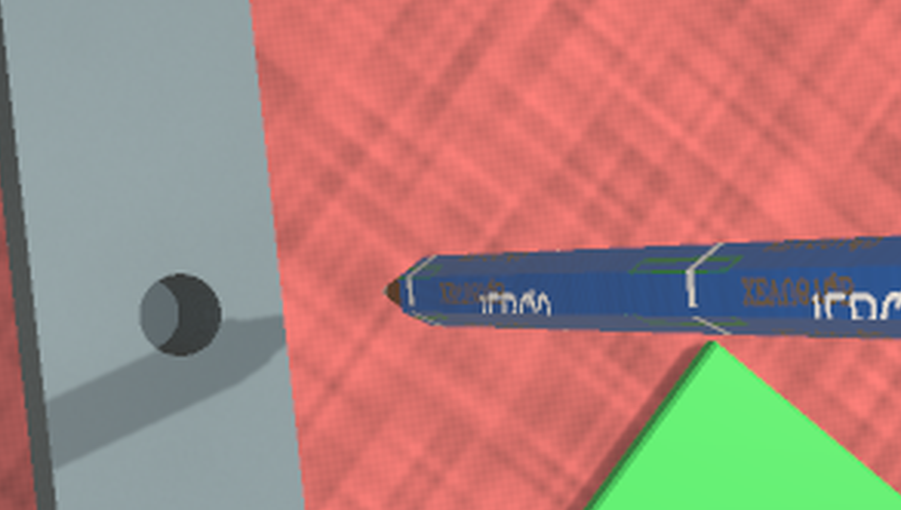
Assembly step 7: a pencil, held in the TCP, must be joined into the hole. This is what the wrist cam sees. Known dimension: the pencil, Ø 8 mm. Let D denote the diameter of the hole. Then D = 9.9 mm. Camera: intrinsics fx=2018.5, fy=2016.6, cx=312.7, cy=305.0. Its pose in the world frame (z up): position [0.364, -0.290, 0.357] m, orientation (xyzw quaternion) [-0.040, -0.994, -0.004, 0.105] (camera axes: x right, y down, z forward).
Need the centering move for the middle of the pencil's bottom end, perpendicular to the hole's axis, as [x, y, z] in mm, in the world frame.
[23.8, 0.9, 0.0]

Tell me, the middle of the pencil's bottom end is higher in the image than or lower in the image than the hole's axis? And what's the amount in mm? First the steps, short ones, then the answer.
Leading end at [385, 291], hole at [180, 315]
Gap along the axis ≈ 6.6 mm
Pushed straight in, it lands at [372, 291]
Its miss has a component of 23.3 px toward the top of the picture
Scale that way ≈ 8.25 px/mm
Offset = 23.3 / 8.25 = 2.8 mm
Answer: higher, 2.8 mm

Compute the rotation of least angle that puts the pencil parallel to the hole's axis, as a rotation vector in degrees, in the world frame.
[1, 11, 0]

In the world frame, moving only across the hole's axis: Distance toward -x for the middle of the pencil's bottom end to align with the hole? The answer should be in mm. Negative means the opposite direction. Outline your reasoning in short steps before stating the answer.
Move to the right ≈ -23.6 mm, along [-1.00, 0.08, 0.00]
Move toward the bottom of the picture ≈ 2.8 mm, along [0.08, 1.00, 0.00]
x: -23.6 × -1.0 + 2.8 × 0.08 = 23.8 mm
Answer: -23.8

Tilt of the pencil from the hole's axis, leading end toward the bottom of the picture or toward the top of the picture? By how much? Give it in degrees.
0°

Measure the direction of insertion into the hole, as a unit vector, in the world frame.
[0.00, 0.00, -1.00]

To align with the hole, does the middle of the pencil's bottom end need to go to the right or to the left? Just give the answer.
left

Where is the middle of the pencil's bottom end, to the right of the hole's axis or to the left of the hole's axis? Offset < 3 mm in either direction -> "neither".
right

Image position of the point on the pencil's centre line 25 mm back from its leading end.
[482, 290]

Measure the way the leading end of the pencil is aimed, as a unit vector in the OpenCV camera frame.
[-0.38, 0.00, 0.92]

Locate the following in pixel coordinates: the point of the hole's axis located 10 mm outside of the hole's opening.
[193, 315]

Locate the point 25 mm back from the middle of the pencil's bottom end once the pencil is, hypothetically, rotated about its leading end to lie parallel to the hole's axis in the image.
[442, 289]
